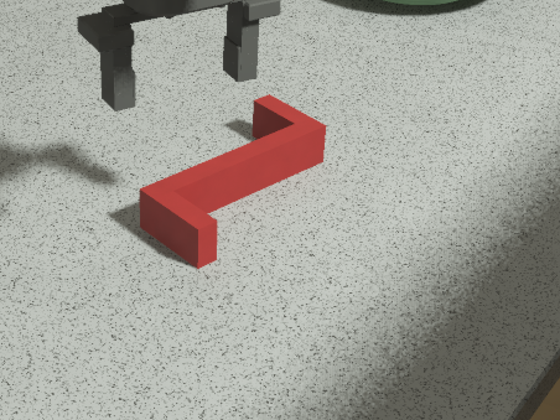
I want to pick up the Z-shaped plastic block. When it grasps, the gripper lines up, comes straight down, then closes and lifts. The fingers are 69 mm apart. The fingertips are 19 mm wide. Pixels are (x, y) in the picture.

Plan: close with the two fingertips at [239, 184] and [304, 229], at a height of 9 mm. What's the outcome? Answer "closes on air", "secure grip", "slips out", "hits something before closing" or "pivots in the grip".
hits something before closing
